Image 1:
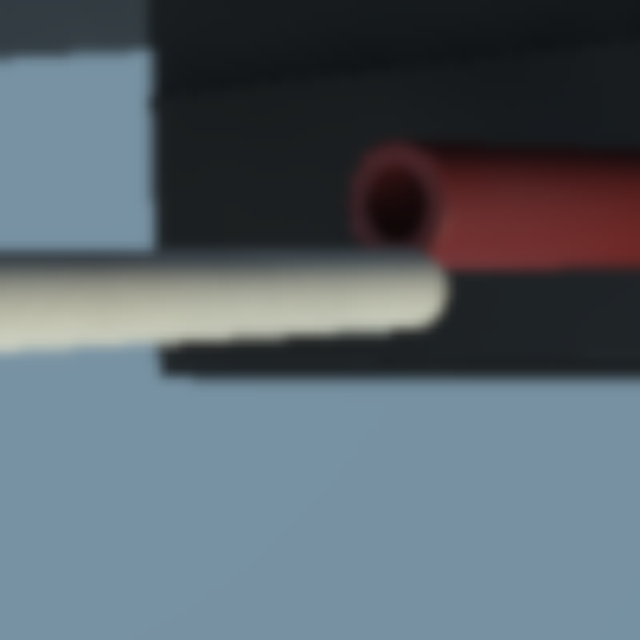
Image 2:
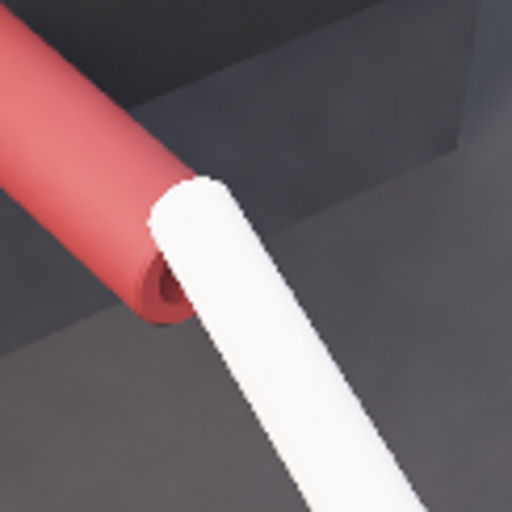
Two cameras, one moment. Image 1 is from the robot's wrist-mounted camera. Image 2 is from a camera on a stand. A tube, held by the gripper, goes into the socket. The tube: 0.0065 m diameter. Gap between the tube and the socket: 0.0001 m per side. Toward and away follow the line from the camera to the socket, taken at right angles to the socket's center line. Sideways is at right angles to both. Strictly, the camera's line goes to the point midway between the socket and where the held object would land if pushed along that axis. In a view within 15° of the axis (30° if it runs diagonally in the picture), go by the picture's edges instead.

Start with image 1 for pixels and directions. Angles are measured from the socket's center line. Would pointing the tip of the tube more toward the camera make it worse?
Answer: No
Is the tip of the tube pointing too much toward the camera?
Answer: No
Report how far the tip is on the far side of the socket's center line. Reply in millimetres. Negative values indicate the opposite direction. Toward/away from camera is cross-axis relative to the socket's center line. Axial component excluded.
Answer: -2
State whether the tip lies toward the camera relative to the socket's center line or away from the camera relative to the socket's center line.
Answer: toward
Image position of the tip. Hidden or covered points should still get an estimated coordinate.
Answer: [408, 287]
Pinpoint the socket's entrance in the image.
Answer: [396, 204]
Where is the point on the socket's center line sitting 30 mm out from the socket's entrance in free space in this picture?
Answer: [140, 201]
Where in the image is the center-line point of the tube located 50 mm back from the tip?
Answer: [104, 296]
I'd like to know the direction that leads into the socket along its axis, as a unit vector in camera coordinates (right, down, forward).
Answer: [0.78, 0.03, 0.62]
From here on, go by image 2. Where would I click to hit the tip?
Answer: [190, 213]
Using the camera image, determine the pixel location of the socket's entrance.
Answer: [194, 268]
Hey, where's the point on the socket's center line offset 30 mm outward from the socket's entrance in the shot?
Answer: [453, 502]
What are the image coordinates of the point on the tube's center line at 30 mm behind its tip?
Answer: [353, 485]
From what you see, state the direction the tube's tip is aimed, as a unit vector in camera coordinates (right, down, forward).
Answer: [-0.33, -0.66, 0.67]
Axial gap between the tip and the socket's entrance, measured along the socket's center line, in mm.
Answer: 1 mm
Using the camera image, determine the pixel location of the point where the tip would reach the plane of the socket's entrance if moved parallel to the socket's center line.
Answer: [181, 205]
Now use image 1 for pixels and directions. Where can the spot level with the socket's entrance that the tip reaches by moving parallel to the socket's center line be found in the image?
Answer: [416, 287]
